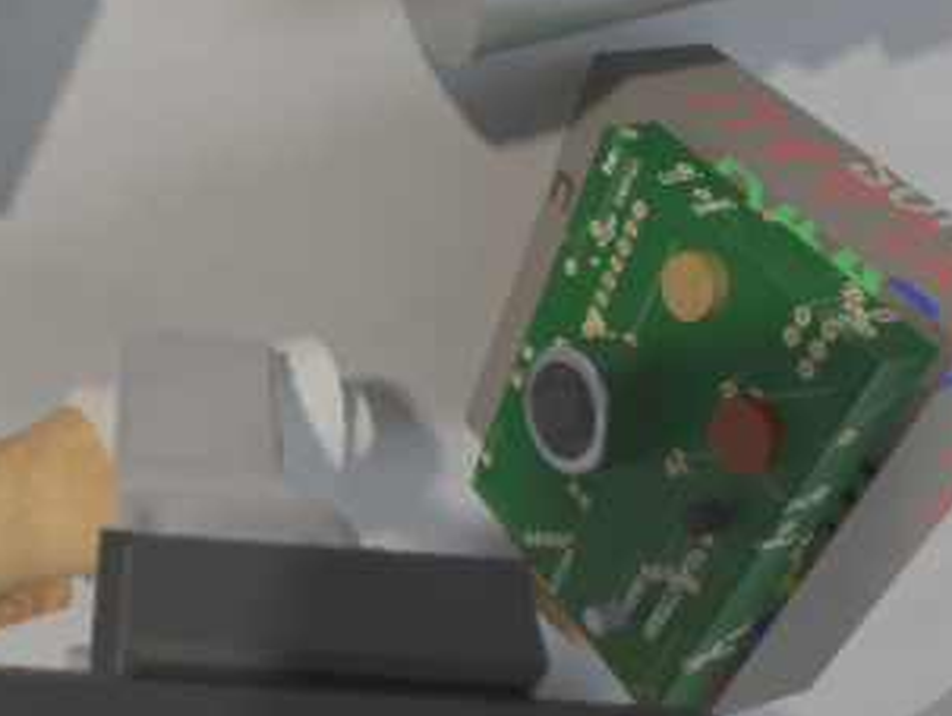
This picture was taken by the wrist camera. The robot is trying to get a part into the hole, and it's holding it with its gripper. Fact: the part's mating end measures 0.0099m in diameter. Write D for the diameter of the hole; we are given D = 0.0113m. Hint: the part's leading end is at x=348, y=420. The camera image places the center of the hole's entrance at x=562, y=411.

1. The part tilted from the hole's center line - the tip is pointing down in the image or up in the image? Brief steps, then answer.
Tip at x=348, y=420
30 mm back along its center line: x=101, y=488
If it were straight, that would be at x=91, y=470
The difference has a component of 19.9 px down in the image
At about 9.81 px/mm, that's 19.9 / 9.81 = 2.0 mm
Its rear end leans asin(2.0 / 30) = 4° that way, so its tip points up in the image
So: Up
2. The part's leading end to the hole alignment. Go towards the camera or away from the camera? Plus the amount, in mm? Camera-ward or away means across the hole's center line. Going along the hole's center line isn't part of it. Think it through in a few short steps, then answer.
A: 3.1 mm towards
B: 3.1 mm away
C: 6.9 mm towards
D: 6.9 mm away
Tip at x=348, y=420, hole at x=562, y=411
Gap along the axis ≈ 22.8 mm
Pushed straight in, it lands at x=519, y=387
Its miss has a component of 37.2 px away from the camera
Scale that way ≈ 5.36 px/mm
Offset = 37.2 / 5.36 = 6.9 mm
So: C
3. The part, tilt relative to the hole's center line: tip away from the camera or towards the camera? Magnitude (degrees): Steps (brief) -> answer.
If it were straight, the part would be seen about 63° from end-on
It's seen about 59° from end-on
Its rear end leans 63 - 59 = 4° towards the camera, so its tip points away from the camera
So: Away, 4 degrees
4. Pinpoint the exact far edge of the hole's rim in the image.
x=532, y=416
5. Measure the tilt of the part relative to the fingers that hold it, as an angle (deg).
63 degrees
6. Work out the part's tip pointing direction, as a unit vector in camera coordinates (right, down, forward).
[0.89, -0.24, 0.39]
